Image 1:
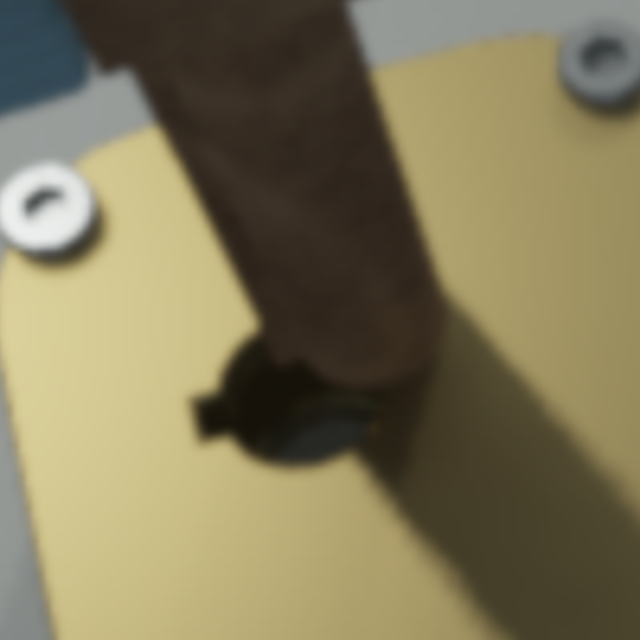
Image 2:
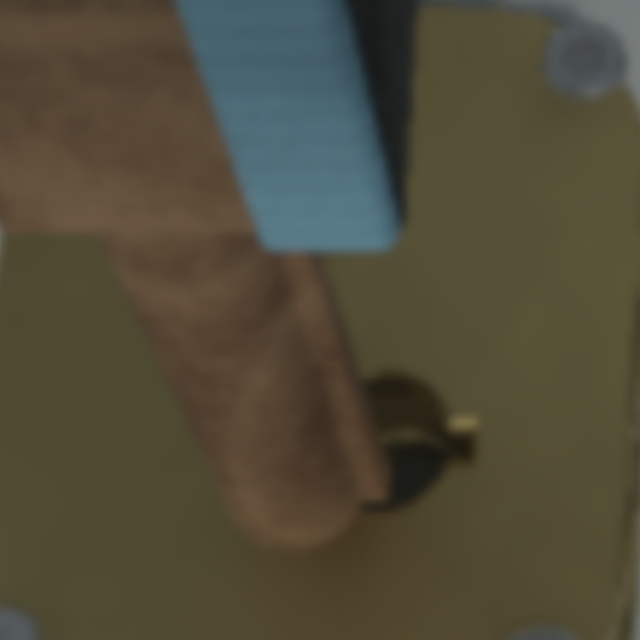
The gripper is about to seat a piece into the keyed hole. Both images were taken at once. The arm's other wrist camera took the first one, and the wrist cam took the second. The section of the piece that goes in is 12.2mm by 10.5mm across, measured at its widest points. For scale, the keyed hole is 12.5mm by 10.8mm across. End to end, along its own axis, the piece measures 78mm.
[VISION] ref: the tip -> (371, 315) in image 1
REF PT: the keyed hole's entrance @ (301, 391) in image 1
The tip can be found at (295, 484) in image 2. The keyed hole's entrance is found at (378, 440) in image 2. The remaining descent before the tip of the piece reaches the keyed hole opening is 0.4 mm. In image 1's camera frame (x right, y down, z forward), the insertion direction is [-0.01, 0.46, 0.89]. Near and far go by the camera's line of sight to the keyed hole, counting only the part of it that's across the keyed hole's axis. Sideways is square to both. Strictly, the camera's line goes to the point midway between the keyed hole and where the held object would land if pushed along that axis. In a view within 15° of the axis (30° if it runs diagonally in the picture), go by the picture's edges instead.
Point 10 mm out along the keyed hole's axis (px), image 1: (276, 329)
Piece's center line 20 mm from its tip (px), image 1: (322, 195)
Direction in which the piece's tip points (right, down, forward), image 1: [0.00, 0.41, 0.91]
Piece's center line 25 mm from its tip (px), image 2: (239, 344)
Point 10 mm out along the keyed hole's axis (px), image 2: (357, 392)
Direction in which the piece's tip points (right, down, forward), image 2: [0.00, 0.41, 0.91]
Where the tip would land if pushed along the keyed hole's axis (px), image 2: (296, 486)
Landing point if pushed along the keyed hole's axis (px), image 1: (371, 318)
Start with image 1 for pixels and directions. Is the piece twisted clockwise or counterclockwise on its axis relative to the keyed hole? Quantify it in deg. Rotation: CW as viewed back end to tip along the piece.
3 degrees counterclockwise
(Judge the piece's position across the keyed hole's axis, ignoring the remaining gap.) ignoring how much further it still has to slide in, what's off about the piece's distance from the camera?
it's too far
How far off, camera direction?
3.4 mm too far from the camera.
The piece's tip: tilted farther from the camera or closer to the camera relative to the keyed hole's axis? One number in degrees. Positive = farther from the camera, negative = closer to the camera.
3
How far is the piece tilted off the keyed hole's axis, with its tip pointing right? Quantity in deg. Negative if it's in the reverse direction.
2
